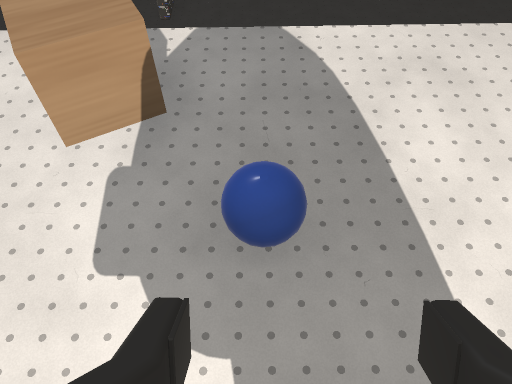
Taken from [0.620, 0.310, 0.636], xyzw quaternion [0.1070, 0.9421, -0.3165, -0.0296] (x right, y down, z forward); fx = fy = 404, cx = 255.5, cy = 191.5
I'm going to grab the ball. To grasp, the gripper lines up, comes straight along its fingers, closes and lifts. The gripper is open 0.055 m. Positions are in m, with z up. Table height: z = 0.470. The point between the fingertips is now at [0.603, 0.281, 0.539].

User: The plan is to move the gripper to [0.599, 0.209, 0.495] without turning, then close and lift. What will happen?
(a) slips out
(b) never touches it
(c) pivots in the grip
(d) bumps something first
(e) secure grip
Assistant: e

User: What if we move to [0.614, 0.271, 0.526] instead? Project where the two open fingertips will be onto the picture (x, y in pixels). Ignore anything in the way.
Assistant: [152, 316] and [351, 318]

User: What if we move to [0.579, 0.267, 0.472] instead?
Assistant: [270, 337] and [408, 339]

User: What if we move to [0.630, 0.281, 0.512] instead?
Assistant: [108, 380] and [301, 383]

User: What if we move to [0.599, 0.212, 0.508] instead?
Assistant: [190, 184] and [326, 185]
